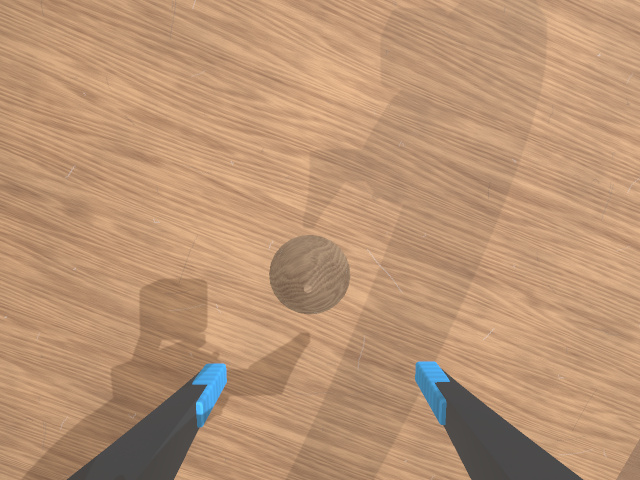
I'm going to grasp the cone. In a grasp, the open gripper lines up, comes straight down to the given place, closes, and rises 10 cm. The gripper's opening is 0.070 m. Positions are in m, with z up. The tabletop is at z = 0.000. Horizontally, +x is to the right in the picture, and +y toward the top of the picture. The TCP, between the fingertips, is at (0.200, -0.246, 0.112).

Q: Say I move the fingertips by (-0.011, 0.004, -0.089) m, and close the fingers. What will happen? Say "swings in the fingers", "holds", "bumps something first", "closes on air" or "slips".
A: slips

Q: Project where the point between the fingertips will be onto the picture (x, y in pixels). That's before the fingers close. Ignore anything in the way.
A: (304, 290)

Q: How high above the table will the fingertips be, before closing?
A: 0.023 m

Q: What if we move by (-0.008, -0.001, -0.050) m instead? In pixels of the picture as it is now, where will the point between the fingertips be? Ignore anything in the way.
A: (306, 320)

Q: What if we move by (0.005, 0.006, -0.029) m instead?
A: (331, 323)

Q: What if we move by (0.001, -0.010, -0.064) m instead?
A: (322, 324)

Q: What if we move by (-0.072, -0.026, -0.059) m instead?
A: (202, 353)

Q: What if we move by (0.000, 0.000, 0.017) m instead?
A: (321, 406)

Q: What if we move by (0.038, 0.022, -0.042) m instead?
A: (393, 284)

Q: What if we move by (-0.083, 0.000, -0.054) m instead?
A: (176, 315)

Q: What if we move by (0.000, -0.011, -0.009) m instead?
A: (320, 385)
